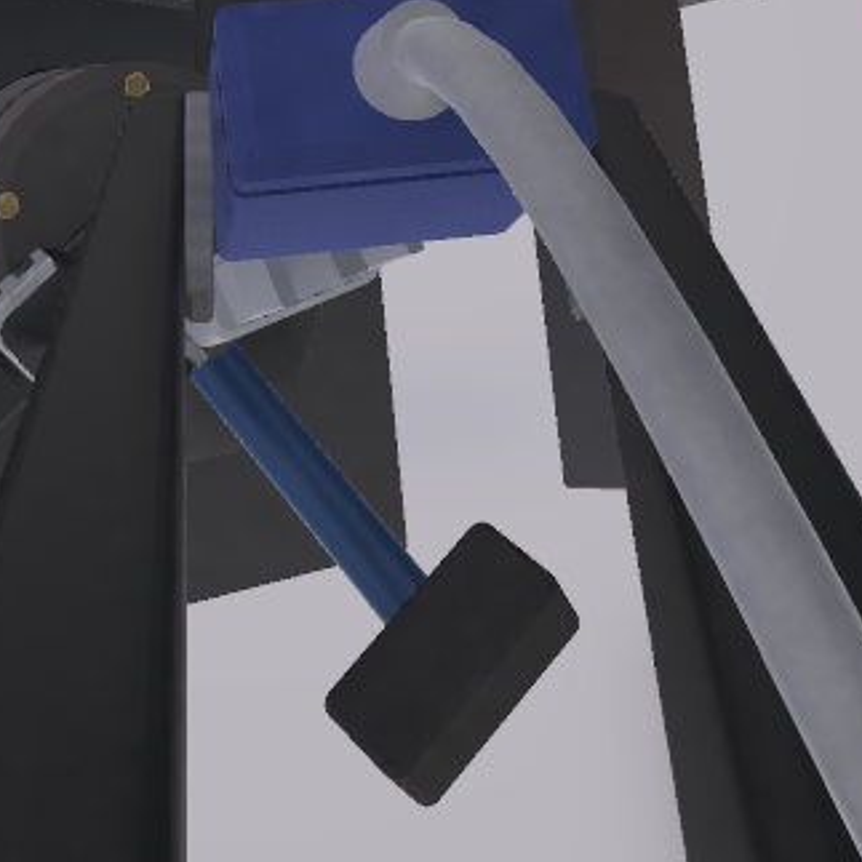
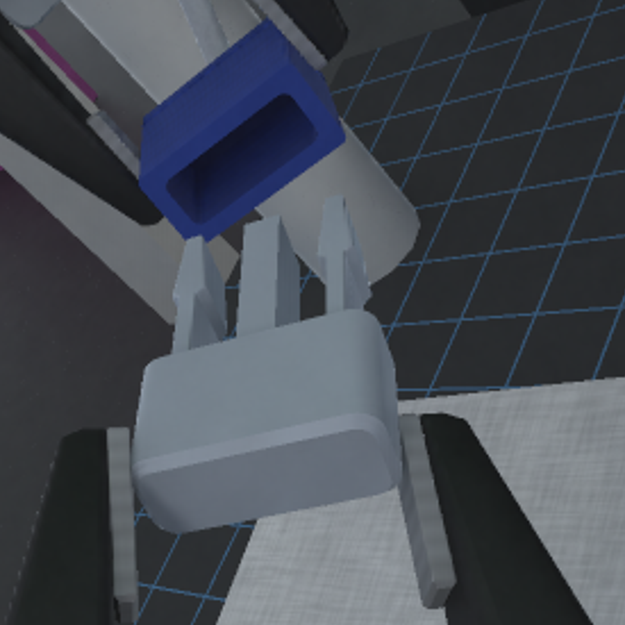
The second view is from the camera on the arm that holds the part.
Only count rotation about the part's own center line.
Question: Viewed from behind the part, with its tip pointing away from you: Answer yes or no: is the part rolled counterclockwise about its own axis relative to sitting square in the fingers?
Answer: yes
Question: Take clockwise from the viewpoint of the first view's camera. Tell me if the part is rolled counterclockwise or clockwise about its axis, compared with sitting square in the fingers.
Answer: clockwise
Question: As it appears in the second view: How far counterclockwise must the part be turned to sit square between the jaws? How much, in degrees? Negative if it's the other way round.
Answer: -22
